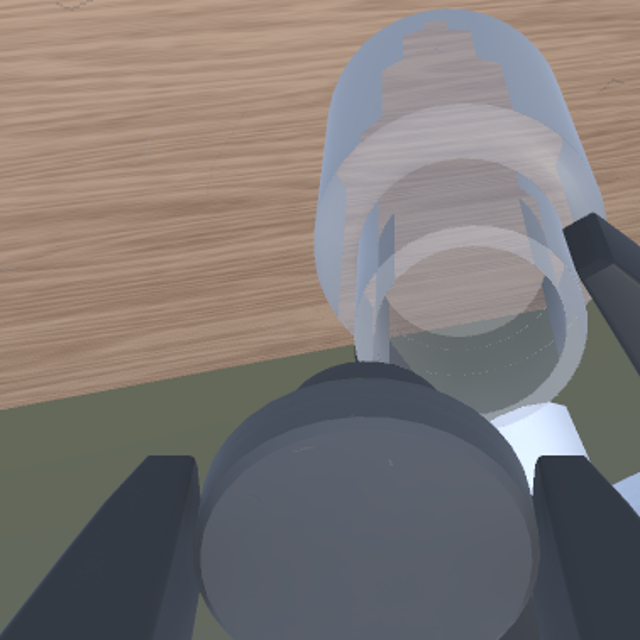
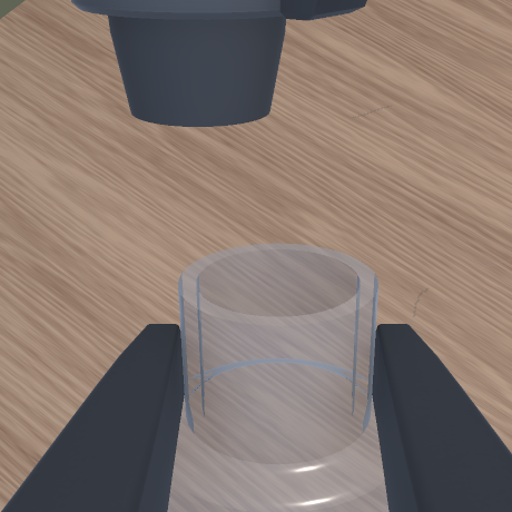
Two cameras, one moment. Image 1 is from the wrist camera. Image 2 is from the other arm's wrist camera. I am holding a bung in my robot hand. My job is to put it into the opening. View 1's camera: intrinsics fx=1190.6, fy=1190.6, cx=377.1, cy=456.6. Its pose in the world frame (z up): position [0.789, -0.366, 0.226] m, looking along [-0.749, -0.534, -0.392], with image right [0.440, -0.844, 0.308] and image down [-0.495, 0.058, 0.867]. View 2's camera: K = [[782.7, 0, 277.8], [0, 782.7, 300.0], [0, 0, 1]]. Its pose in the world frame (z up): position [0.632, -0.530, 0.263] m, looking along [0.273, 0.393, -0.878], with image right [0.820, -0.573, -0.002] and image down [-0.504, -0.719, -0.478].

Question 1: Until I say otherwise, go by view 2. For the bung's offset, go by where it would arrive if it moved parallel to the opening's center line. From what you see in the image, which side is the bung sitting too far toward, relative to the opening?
The left

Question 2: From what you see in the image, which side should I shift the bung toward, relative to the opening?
The right

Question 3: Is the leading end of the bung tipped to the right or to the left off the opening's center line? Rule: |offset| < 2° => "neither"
neither

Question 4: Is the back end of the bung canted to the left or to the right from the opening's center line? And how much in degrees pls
Right, 1°

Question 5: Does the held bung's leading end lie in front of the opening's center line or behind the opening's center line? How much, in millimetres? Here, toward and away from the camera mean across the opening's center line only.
Behind, 8.5 mm
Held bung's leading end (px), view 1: (366, 438)
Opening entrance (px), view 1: (470, 334)
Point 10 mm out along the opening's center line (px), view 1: (474, 368)
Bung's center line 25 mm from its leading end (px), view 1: (366, 561)
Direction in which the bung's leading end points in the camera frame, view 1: [-0.01, -0.56, 0.83]
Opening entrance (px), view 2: (278, 279)
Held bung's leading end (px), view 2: (201, 110)
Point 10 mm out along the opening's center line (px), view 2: (278, 225)
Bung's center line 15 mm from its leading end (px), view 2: (198, 15)
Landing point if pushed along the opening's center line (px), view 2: (207, 262)
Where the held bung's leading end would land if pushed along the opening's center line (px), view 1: (368, 336)
